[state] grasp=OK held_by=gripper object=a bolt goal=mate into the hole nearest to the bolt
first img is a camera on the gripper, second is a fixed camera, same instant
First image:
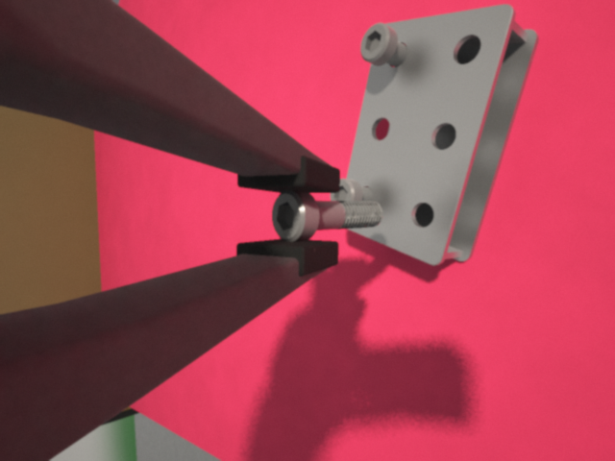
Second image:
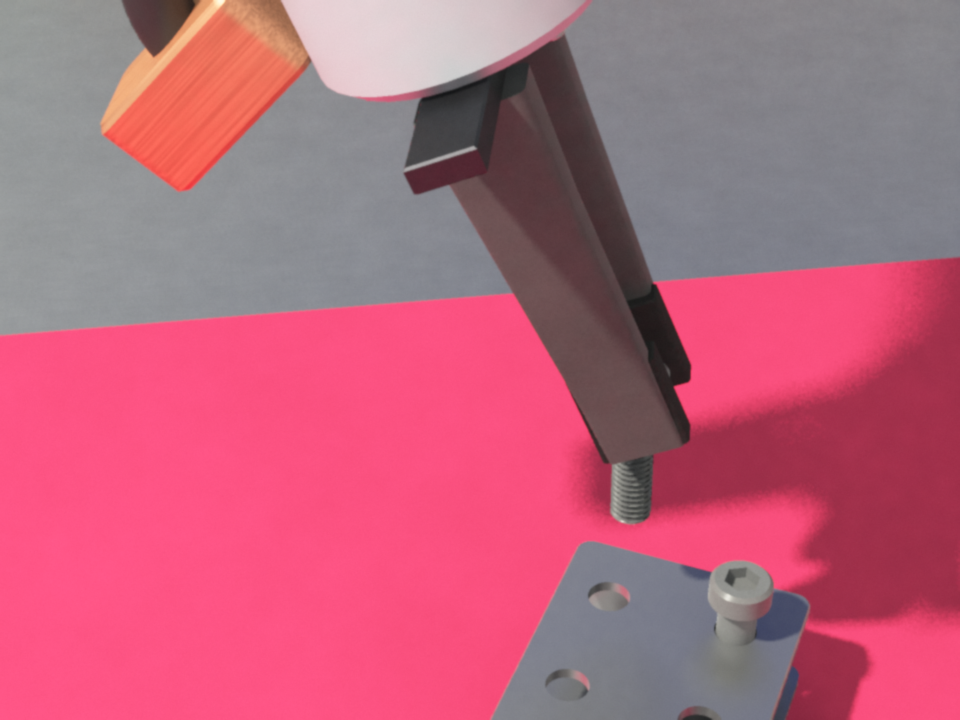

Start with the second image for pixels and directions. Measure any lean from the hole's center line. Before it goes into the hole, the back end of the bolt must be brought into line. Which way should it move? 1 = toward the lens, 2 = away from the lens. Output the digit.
1
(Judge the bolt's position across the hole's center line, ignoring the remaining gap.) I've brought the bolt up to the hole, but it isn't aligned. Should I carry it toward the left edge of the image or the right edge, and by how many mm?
The left edge, 3.7 mm
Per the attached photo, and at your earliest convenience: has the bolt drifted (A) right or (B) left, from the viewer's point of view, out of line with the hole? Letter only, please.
A
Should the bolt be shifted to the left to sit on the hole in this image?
Yes
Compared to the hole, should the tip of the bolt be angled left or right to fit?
Left.
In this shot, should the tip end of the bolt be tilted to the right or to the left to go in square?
It should be tilted to the left.
